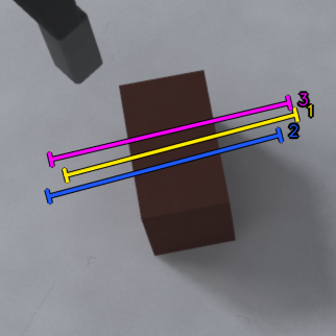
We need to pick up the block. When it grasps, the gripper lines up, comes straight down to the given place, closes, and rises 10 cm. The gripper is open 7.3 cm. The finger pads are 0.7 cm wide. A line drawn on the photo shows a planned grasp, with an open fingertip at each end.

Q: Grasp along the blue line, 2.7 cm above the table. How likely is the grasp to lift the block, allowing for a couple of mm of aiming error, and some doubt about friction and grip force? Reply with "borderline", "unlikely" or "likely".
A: likely
